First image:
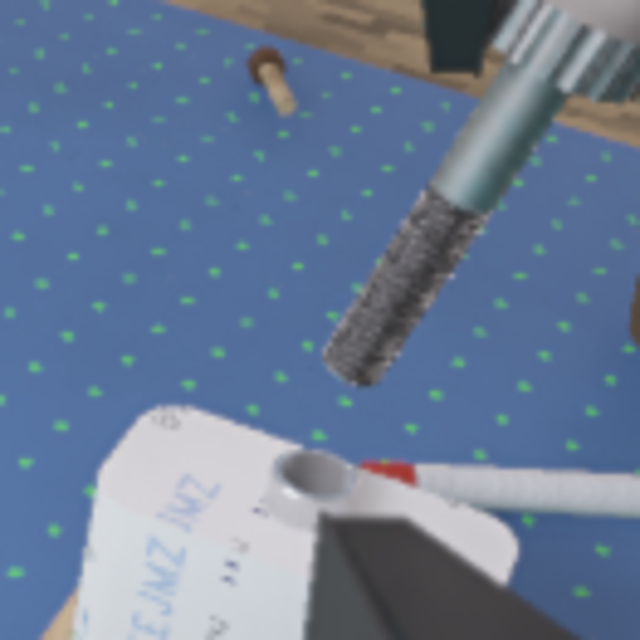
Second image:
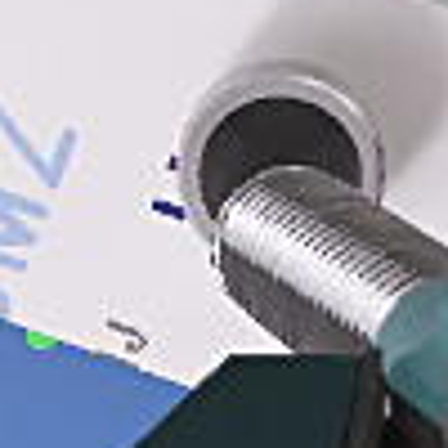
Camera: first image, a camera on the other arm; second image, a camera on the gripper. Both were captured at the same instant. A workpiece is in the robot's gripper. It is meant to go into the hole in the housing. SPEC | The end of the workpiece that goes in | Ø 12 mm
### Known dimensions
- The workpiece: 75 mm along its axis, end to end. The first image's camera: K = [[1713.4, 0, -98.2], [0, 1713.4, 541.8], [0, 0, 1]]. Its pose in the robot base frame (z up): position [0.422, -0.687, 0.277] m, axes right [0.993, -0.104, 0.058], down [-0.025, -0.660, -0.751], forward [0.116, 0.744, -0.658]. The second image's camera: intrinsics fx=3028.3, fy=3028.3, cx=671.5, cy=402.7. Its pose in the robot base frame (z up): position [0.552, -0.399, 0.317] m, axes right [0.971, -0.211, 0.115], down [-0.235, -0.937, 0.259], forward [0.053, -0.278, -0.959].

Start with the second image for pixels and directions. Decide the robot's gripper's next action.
Swing the workpiece's back end 16° to the left, pivoting on its tip. Move the workpiece 0.9 mm to the left. Then push it straight in.
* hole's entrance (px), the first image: (315,474)
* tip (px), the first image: (349,368)
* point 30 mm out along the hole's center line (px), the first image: (351,344)
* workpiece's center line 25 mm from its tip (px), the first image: (421,258)
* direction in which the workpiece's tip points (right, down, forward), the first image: [-0.32, 0.69, 0.64]
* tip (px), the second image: (289,243)
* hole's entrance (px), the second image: (280,176)
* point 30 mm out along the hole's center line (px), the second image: (276,256)
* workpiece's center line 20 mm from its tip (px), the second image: (370,301)
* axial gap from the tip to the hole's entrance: 24.9 mm
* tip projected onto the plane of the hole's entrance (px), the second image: (291,179)
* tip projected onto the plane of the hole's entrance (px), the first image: (319,475)
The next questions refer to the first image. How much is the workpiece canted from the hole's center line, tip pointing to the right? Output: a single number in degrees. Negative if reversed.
-15
